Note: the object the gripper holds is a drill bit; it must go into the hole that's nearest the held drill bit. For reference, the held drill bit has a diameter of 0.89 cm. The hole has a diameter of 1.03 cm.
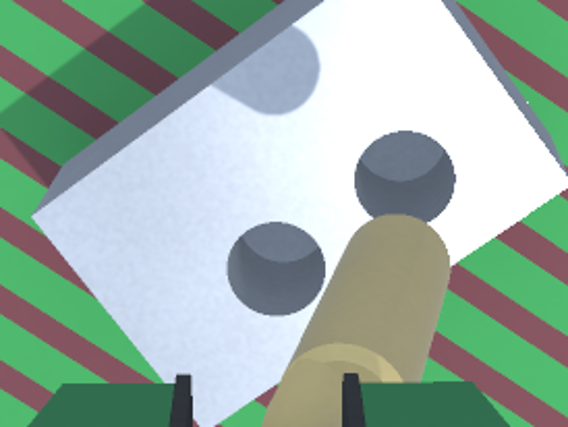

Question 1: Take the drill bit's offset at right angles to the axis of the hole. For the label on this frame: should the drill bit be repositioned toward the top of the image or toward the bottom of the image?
Bottom
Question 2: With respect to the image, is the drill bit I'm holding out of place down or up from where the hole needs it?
up
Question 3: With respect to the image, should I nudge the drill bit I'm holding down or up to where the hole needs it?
down
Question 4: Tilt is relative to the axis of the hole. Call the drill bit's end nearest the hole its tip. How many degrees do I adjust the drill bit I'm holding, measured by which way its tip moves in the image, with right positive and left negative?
-8°
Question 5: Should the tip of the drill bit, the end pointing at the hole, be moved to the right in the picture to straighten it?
No
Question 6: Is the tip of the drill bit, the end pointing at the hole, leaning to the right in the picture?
Yes
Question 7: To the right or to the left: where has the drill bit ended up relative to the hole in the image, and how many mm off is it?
To the left, 1.5 mm
